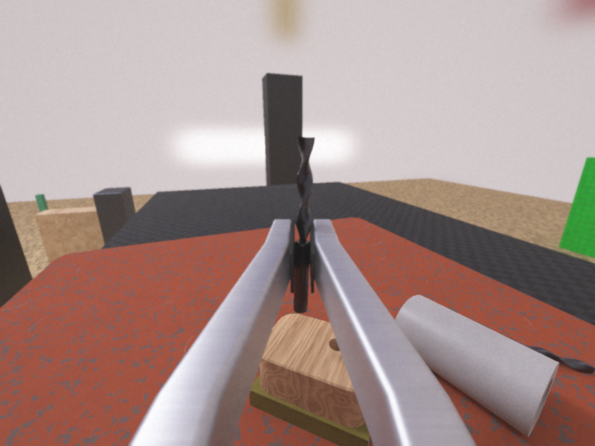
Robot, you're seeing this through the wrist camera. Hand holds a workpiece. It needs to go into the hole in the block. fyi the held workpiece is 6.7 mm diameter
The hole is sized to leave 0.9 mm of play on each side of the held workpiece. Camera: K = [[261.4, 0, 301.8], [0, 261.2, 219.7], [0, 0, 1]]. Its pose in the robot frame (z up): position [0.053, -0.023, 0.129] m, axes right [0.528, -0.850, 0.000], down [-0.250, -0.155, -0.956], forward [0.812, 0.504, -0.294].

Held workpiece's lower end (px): [300, 310]
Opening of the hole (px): [337, 344]
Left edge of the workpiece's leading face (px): [294, 309]
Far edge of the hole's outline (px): [337, 338]
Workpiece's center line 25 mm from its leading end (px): [302, 262]
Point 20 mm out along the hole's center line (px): [339, 310]
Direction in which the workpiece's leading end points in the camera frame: [-0.03, 0.95, 0.31]
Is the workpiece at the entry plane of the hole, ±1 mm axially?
No
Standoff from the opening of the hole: 21.2 mm
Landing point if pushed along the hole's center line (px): [300, 346]
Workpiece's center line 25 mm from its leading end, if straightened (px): [300, 261]
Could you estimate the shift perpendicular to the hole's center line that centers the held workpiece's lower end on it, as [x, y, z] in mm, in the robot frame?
[11.2, -14.9, 0.0]
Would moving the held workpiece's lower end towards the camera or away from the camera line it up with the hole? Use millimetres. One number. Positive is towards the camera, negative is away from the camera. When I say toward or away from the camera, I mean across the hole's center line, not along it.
-3.1
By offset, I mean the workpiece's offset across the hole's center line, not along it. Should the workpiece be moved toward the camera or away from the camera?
away from the camera
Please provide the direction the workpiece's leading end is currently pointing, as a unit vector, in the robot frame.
[0.00, 0.04, -1.00]
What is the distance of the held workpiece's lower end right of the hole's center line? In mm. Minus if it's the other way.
-18.4
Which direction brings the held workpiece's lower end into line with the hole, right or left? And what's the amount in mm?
18.4 mm right
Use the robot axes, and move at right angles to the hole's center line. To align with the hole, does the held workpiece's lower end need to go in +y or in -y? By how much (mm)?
14.9 mm -y
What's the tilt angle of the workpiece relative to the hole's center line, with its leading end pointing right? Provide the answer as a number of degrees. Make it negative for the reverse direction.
-2
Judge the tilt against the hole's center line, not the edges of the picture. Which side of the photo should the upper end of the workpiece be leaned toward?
The left.
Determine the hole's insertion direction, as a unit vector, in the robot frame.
[0.00, 0.00, -1.00]
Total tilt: 2°
